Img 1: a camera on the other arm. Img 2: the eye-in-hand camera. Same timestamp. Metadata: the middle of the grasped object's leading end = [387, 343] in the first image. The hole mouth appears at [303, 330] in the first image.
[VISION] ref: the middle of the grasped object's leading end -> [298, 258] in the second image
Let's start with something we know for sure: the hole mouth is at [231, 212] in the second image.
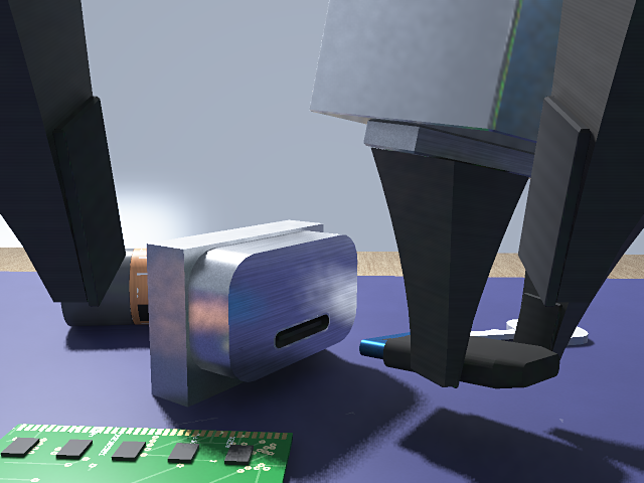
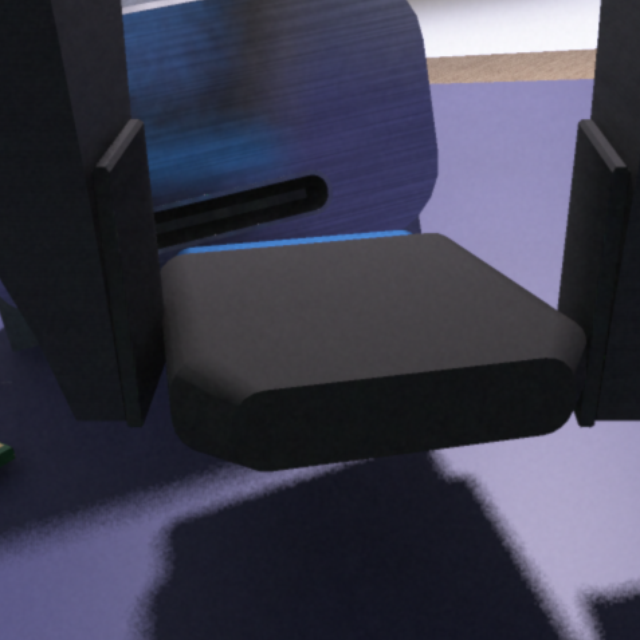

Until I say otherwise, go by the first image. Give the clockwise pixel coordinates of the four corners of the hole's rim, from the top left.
[275, 333], [328, 312], [328, 328], [275, 350]
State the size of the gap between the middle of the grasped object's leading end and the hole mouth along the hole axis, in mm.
31 mm
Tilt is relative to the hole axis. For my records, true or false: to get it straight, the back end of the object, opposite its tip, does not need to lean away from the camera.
False
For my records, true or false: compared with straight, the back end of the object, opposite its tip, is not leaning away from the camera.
True
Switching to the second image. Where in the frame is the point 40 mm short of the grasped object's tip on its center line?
[381, 373]
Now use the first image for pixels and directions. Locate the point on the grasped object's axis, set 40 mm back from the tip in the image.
[511, 364]
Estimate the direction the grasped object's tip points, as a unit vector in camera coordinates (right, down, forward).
[-0.76, -0.04, 0.65]
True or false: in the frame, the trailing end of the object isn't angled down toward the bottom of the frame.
True
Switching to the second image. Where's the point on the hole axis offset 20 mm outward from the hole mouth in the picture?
[262, 248]
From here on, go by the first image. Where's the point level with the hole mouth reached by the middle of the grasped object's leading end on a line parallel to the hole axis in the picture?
[307, 325]
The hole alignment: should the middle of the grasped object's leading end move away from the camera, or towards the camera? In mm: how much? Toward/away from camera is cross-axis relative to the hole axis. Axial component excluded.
towards, 2 mm
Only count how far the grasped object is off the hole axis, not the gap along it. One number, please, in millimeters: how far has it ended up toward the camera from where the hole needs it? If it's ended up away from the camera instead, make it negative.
-2 mm
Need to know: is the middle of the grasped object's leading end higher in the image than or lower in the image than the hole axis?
higher
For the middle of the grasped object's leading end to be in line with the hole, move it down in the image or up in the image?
down
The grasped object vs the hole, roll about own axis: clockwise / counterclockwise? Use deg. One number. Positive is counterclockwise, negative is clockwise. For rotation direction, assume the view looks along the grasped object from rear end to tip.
-8
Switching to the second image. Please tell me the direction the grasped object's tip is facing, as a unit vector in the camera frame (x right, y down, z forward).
[-0.22, -0.30, 0.93]
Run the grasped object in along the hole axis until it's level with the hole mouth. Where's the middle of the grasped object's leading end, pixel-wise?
[244, 201]
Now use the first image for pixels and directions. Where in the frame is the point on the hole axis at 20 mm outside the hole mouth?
[354, 341]
